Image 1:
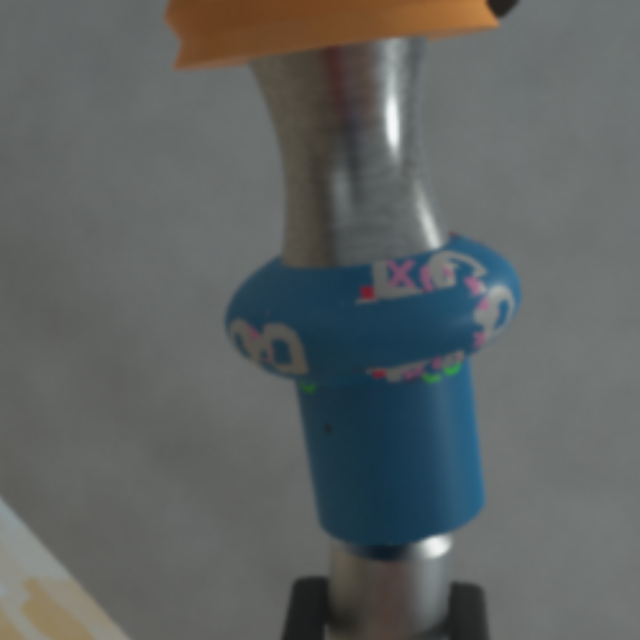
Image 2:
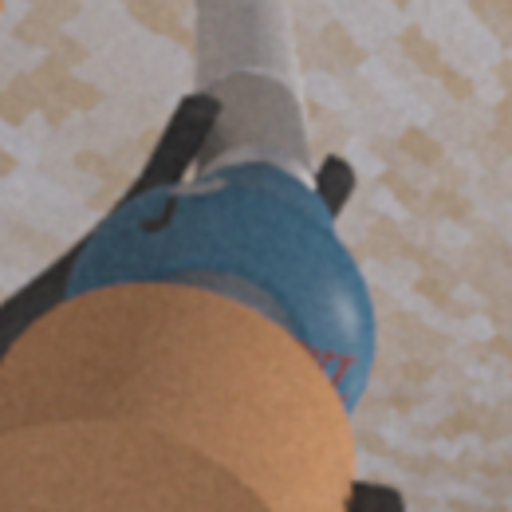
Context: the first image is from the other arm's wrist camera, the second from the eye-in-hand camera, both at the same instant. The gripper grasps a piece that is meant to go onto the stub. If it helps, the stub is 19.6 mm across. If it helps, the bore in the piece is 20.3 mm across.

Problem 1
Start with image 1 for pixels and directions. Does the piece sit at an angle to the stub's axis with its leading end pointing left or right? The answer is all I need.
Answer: right

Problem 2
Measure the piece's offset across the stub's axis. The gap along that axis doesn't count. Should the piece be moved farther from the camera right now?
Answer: Yes

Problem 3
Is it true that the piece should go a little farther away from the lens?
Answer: Yes

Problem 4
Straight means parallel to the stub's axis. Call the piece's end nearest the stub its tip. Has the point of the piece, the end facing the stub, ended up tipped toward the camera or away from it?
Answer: Away from it

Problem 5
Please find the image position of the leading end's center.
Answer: (401, 508)

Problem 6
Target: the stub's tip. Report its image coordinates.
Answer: (391, 525)

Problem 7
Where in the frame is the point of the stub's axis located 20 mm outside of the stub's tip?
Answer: (396, 404)

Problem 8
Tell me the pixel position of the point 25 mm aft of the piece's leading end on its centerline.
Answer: (379, 353)

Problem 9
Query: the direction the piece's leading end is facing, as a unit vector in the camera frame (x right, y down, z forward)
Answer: [0.13, 0.94, 0.31]

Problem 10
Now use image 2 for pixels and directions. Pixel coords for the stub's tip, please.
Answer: (255, 207)

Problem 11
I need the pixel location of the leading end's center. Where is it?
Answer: (254, 241)

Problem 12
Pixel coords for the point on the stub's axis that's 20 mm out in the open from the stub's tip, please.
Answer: (258, 260)

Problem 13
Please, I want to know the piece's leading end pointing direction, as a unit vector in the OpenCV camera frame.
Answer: [0.18, -0.34, 0.92]

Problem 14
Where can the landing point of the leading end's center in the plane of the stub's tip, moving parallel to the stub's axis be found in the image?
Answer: (253, 230)

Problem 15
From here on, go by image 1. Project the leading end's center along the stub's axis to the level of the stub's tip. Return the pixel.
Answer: (400, 534)
